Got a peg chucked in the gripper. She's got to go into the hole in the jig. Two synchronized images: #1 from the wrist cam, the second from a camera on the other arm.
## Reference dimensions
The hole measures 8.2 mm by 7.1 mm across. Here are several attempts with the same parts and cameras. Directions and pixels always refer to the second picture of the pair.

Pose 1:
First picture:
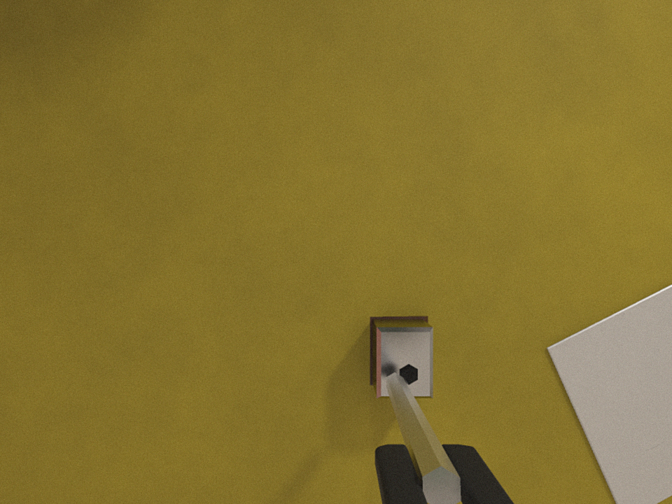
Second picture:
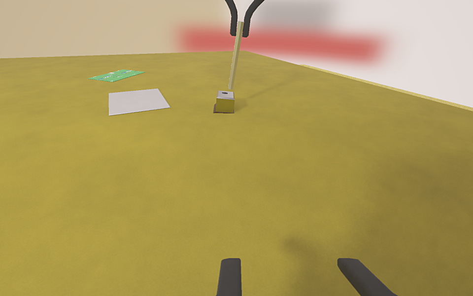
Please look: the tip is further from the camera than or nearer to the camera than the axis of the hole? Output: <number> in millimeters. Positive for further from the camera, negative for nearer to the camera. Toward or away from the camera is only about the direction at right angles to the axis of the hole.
1

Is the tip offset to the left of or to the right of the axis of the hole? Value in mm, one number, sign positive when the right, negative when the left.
6

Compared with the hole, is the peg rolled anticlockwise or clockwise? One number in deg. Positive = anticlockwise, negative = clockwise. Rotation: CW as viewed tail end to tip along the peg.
0

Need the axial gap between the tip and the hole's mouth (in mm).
7 mm

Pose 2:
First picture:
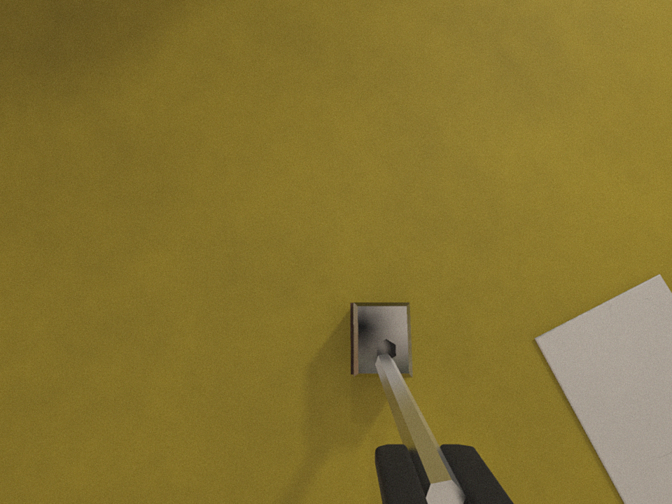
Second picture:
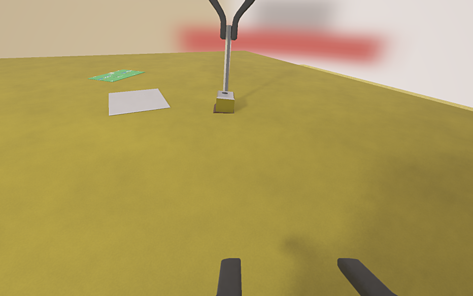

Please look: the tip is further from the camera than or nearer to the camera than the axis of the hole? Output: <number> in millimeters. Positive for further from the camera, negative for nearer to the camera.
4

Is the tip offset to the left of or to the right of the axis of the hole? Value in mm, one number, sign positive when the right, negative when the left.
1

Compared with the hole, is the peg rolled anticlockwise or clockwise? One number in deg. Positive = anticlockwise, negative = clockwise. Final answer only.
-19

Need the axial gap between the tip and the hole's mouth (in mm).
2 mm

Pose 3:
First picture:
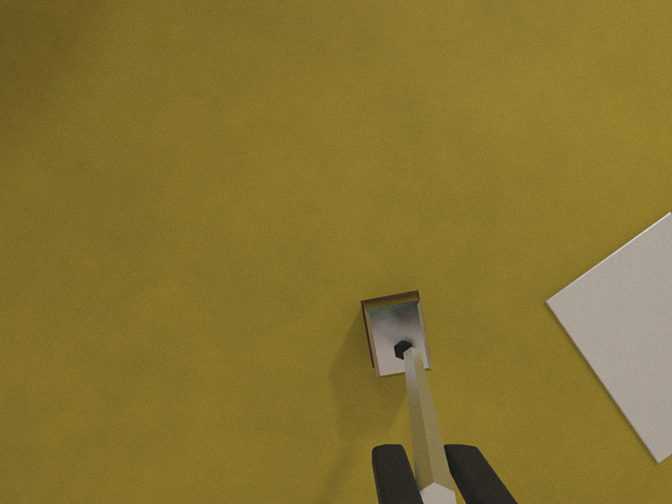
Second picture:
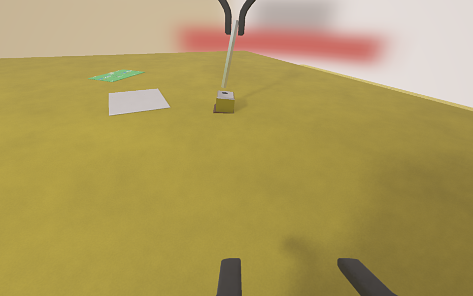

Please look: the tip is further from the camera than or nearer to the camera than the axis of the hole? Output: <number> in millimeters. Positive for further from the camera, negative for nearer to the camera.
1

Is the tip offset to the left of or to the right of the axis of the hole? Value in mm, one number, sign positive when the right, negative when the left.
-2

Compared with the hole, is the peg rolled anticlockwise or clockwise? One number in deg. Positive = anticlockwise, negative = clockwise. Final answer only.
-1

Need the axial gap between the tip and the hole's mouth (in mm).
7 mm

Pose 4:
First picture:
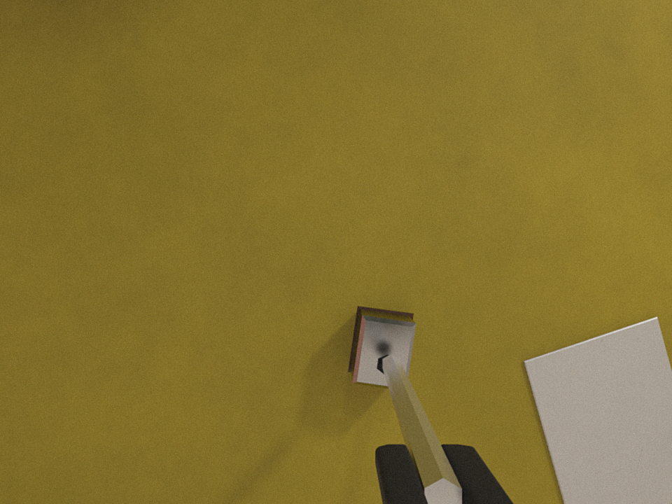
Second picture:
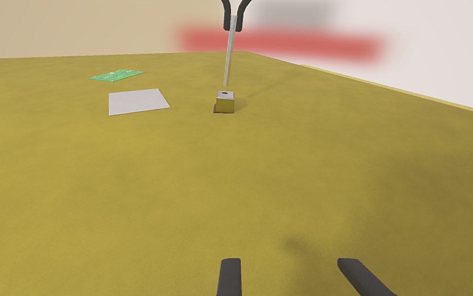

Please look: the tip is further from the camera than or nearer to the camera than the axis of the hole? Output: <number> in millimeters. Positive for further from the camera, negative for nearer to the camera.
-4

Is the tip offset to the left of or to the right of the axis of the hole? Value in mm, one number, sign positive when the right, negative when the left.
0

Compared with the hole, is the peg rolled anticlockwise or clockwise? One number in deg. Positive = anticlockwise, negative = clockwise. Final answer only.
8

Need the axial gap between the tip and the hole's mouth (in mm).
10 mm

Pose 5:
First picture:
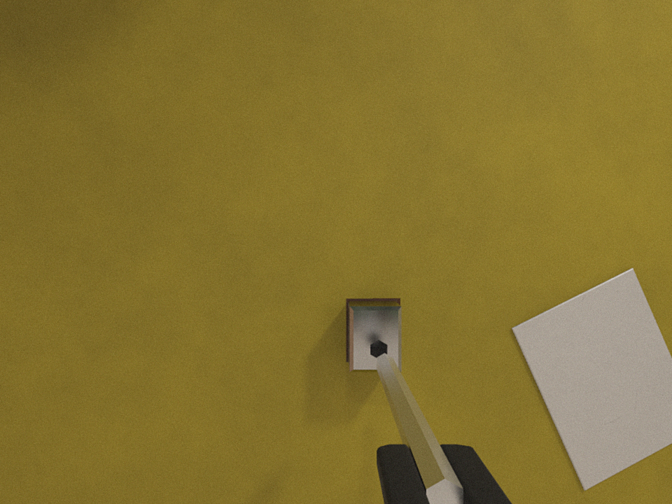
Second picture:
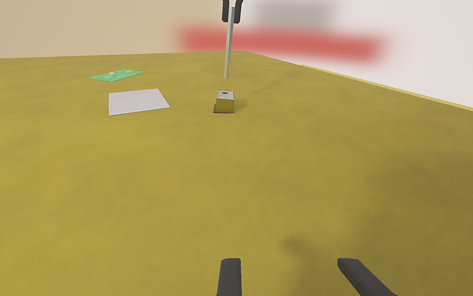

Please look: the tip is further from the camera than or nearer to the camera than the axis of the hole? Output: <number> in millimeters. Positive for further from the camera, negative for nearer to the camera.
0

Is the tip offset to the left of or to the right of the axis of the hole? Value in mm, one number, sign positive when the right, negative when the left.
0

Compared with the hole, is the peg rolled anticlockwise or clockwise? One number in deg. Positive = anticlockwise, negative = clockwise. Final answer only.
0

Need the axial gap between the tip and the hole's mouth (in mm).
18 mm

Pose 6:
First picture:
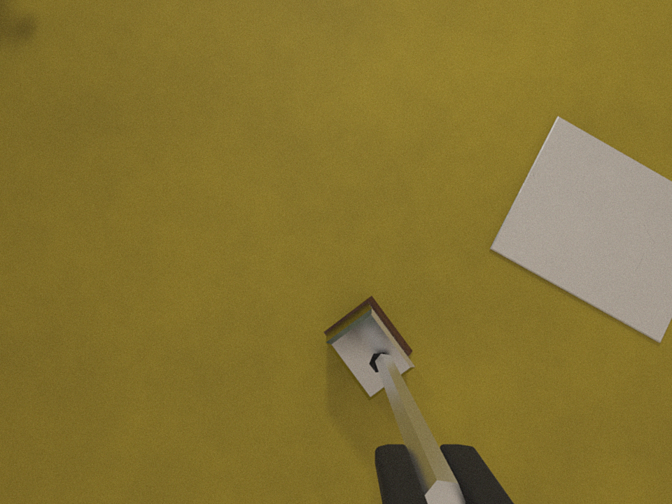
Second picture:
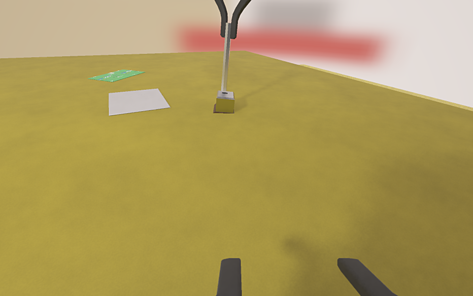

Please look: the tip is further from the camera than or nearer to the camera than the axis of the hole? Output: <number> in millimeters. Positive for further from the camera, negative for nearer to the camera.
0

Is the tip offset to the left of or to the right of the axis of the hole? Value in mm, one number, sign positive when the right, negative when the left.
-2

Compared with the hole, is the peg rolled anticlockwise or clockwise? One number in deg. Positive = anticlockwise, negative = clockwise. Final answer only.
-15

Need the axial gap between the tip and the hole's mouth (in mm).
3 mm
